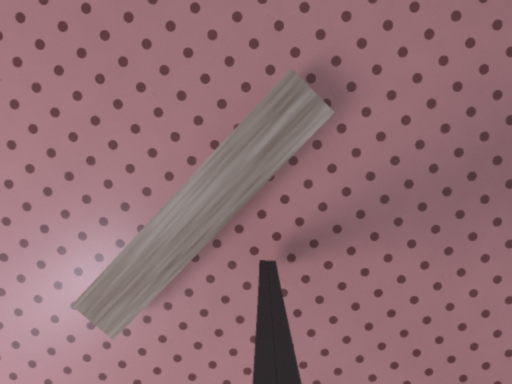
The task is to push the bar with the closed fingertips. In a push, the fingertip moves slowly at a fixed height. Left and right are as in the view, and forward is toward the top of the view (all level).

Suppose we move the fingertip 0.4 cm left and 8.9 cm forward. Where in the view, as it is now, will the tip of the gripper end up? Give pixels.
(261, 143)

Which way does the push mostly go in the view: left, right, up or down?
up

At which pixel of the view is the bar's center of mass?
(200, 210)

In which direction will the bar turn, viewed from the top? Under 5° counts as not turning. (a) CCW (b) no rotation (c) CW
a

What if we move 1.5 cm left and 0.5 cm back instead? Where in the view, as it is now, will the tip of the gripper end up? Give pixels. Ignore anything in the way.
(246, 276)

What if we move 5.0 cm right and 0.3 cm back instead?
(337, 273)

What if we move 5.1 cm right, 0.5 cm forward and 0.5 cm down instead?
(336, 260)
